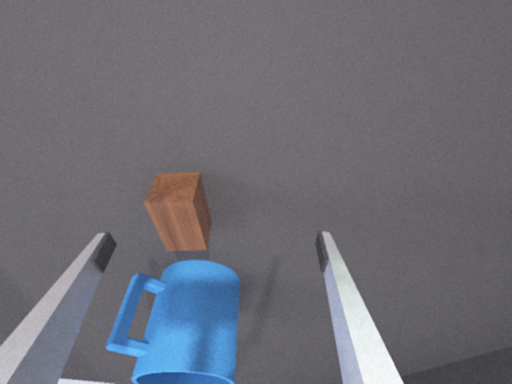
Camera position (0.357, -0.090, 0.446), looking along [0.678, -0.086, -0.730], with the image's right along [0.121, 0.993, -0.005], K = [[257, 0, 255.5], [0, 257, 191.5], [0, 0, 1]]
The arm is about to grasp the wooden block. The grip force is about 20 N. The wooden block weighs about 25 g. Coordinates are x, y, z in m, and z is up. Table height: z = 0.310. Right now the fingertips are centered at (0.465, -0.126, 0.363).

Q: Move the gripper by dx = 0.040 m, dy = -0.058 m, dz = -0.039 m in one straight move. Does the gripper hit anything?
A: No.

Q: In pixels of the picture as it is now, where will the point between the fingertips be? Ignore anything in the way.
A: (158, 232)

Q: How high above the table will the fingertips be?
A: 0.014 m

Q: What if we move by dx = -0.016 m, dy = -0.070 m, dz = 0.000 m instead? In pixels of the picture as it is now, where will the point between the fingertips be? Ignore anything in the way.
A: (73, 228)

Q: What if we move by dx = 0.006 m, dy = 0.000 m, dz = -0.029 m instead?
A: (222, 205)

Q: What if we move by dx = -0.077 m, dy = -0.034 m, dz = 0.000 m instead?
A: (64, 107)

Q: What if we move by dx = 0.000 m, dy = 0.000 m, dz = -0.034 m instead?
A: (221, 193)
